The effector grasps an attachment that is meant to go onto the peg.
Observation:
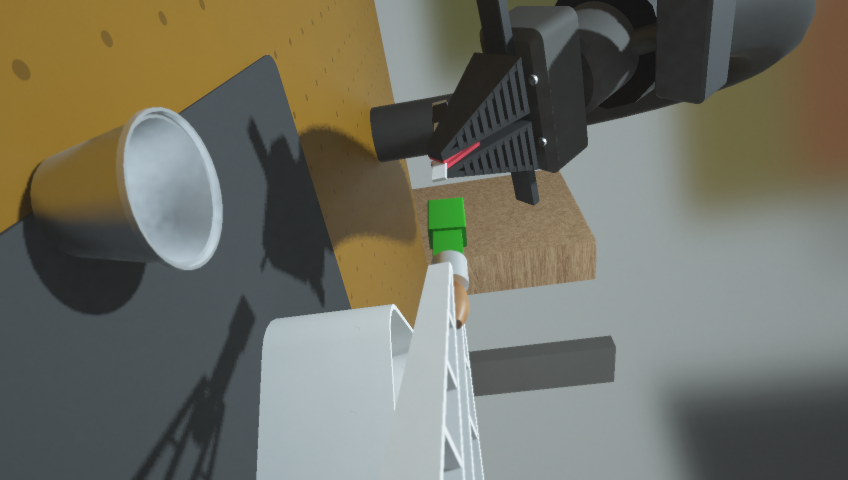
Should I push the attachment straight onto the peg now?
No. Swing the attachment's back end 2° away from the camera, pivoting on its leading end. Twist it 10° counterclockwise, as seen from its back end. Move the attachment 3.0 mm left. Then slide it straight on.
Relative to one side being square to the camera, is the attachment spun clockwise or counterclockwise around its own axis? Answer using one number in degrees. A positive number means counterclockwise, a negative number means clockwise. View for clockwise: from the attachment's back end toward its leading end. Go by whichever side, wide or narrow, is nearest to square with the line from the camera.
2
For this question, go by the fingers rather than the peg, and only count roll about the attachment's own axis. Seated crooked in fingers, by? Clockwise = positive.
+10°
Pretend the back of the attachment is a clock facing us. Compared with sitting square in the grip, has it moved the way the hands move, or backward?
It has moved the way the hands move, 10°.
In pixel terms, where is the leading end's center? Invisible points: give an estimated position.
[446, 208]
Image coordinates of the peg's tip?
[439, 179]
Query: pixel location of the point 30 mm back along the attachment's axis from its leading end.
[448, 253]
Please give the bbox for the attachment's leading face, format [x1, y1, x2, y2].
[427, 196, 464, 219]
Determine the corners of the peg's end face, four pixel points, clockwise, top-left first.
[432, 179], [445, 176], [446, 179], [432, 182]
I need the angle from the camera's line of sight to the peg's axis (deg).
32°
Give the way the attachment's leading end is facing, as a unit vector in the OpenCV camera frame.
[0.01, -0.60, 0.80]
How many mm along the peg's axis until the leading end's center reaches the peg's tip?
22.2 mm
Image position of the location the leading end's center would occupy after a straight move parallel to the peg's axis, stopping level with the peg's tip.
[445, 179]
